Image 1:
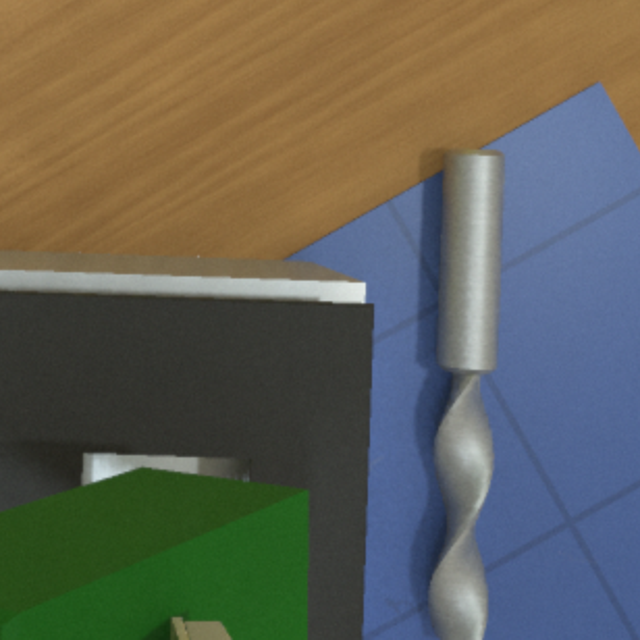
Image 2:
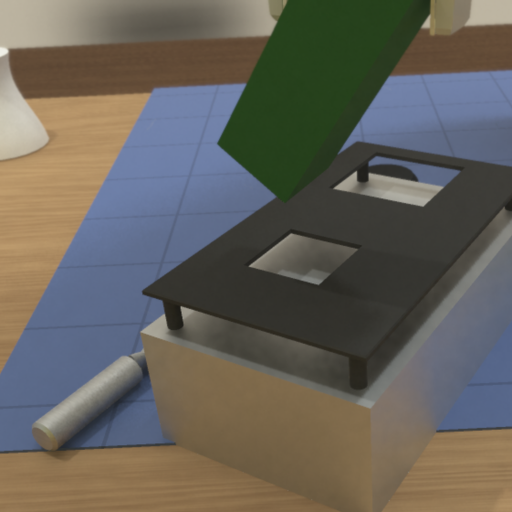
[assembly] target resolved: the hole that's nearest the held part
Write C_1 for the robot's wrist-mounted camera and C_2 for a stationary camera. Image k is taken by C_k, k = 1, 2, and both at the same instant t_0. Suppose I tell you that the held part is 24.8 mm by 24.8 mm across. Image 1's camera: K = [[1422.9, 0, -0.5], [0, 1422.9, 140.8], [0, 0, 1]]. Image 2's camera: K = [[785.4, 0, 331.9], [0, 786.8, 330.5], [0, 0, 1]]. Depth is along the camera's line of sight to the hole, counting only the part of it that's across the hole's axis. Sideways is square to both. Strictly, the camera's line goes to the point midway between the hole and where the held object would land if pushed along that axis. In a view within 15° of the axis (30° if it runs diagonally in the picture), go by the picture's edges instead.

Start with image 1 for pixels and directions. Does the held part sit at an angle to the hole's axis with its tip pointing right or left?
right
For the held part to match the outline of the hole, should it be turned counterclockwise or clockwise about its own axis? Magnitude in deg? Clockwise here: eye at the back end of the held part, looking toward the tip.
clockwise, 2 degrees
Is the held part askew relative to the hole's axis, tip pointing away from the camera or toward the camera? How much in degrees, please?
away, 18 degrees
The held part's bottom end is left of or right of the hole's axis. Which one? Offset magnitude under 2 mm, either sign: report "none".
right
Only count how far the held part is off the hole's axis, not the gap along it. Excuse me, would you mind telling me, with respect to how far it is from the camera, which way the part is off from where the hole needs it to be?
Too near the camera
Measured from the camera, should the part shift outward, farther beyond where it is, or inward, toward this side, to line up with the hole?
Outward
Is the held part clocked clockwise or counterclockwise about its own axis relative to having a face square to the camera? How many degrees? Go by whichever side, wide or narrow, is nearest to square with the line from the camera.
clockwise, 31 degrees
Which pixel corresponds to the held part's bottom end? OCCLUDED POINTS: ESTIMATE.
(225, 567)
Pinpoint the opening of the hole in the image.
(164, 540)
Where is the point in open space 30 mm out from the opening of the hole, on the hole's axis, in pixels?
(189, 601)
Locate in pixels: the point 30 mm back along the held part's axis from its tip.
(114, 621)
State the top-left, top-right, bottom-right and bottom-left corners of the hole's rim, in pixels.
(83, 453), (252, 459), (246, 628), (77, 622)
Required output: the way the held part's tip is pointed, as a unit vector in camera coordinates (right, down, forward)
[0.57, 0.03, 0.82]
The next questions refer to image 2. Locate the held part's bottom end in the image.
(273, 159)
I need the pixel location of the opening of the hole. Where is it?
(303, 255)
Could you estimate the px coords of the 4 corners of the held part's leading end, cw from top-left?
(221, 148), (264, 119), (321, 169), (282, 201)
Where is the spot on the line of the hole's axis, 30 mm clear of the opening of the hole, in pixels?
(297, 163)
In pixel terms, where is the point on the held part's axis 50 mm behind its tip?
(356, 15)
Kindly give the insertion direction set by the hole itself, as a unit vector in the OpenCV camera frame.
[0.04, 0.83, 0.56]
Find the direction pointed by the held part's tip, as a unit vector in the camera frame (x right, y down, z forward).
[-0.45, 0.53, 0.72]
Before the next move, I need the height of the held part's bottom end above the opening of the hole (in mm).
32.8 mm
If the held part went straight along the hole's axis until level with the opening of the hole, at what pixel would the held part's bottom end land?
(282, 260)
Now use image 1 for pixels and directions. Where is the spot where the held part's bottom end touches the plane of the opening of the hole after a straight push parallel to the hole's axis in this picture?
(193, 506)
